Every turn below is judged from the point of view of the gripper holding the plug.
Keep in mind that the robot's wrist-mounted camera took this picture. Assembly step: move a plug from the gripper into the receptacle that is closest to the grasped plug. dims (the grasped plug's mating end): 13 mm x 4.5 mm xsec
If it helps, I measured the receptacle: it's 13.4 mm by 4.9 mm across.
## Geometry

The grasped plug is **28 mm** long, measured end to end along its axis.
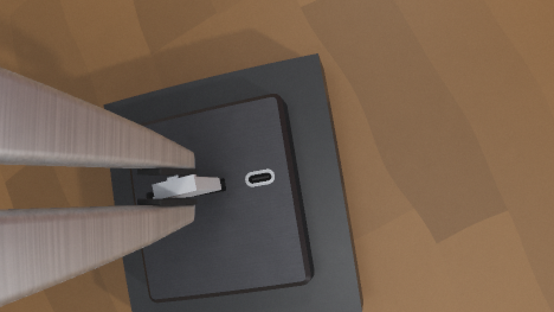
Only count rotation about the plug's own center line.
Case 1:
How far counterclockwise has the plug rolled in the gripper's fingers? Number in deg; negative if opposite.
12
